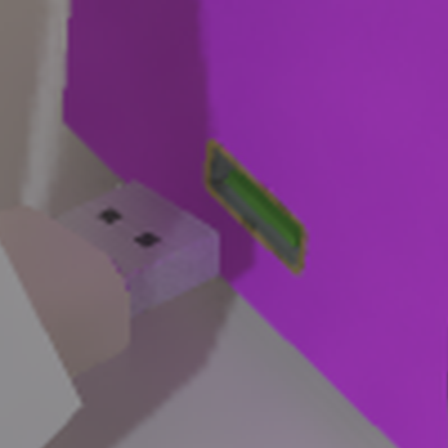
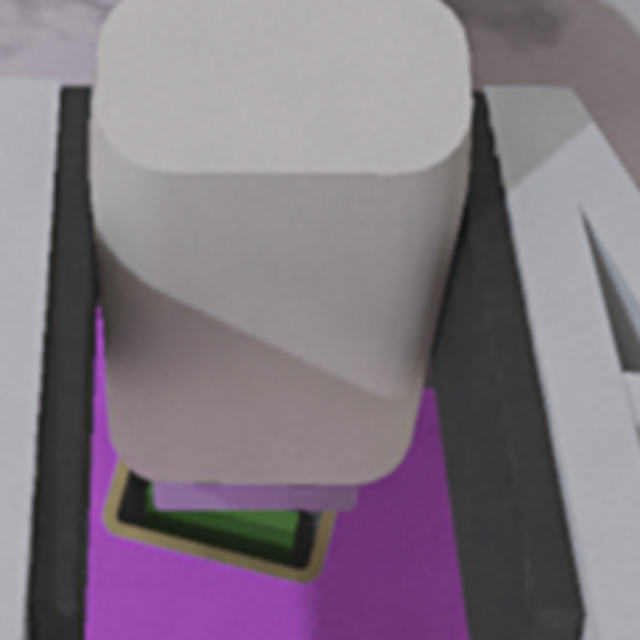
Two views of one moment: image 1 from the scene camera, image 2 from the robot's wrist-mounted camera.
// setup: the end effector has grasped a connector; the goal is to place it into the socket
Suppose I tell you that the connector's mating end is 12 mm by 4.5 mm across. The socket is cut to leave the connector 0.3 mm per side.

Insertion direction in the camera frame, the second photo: [-0.01, 0.60, 0.80]
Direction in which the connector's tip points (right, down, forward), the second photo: [0.01, 0.52, 0.85]
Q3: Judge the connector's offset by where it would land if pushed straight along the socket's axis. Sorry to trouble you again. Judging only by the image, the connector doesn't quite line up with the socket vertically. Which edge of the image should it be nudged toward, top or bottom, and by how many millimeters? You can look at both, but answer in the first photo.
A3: Bottom, 2 mm
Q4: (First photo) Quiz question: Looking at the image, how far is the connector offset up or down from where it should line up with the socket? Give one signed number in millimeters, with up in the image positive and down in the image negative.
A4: +2 mm
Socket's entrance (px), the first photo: (255, 207)
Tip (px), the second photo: (254, 474)
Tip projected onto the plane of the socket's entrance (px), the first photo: (241, 191)
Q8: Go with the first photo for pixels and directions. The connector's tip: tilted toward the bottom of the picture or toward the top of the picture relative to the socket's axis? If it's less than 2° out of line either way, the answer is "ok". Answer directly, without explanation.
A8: Down
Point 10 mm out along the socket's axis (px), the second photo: (225, 442)
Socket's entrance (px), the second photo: (219, 510)
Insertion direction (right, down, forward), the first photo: [0.80, -0.51, 0.32]
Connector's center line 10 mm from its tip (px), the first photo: (91, 267)
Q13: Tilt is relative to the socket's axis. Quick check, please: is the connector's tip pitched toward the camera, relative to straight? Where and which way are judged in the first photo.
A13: No
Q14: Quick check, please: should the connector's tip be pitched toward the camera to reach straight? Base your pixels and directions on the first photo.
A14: Yes
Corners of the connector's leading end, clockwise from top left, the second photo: (155, 438), (352, 439), (354, 511), (155, 510)
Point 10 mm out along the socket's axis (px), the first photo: (168, 255)
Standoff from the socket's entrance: 7 mm
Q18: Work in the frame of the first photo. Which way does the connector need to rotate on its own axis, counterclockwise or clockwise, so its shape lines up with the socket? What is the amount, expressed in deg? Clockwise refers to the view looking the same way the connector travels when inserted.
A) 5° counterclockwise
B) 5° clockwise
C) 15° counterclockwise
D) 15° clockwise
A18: D
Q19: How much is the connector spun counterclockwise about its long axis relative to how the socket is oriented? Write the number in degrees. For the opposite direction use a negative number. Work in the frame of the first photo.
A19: +15
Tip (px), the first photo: (178, 226)
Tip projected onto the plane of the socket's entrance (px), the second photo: (249, 523)
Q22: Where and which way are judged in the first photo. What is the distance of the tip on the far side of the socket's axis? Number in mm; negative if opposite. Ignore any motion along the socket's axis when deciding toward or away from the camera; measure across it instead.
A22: +1
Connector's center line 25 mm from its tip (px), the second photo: (265, 313)
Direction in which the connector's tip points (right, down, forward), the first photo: [0.80, -0.46, 0.40]
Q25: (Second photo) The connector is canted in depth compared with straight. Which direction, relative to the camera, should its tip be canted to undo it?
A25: Toward the camera
